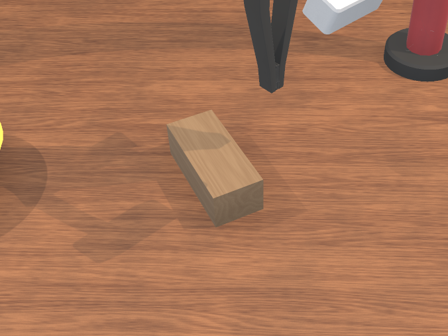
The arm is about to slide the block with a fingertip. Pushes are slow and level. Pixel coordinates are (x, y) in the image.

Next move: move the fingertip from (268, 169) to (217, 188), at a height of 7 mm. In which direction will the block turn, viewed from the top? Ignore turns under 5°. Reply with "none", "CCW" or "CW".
CW
